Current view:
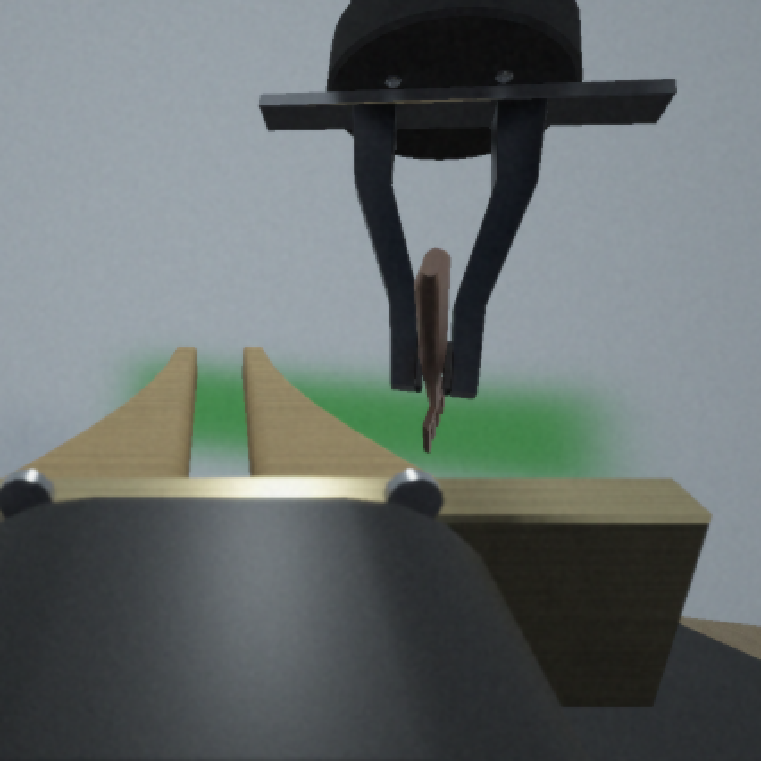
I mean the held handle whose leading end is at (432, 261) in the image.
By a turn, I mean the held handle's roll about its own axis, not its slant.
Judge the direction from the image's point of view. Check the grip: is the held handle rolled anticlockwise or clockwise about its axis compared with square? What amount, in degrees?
Clockwise, 15°

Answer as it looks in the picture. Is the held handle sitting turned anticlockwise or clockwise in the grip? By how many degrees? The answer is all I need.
Clockwise, 15°

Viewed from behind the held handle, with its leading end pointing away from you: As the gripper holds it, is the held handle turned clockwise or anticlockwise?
Anticlockwise
